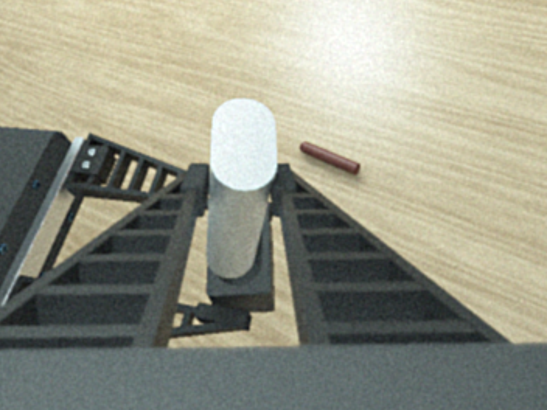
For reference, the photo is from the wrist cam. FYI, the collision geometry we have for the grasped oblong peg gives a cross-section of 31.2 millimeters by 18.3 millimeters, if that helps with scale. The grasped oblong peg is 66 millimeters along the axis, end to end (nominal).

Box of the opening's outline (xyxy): [215, 213, 262, 285]
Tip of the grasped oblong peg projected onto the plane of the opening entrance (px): (239, 265)

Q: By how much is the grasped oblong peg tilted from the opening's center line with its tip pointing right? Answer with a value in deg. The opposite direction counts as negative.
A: -11

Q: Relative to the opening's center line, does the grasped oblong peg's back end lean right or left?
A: Right
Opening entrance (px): (238, 247)
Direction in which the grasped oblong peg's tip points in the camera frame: [-0.11, 0.63, 0.77]

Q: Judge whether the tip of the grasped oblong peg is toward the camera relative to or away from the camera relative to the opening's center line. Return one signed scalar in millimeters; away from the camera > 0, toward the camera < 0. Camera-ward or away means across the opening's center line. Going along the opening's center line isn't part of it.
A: -7.7

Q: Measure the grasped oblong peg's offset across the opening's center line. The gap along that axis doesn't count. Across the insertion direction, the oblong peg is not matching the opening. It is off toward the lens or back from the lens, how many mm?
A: Toward the lens, 7.7 mm.
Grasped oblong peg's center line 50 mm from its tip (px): (240, 169)
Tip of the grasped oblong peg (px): (230, 237)
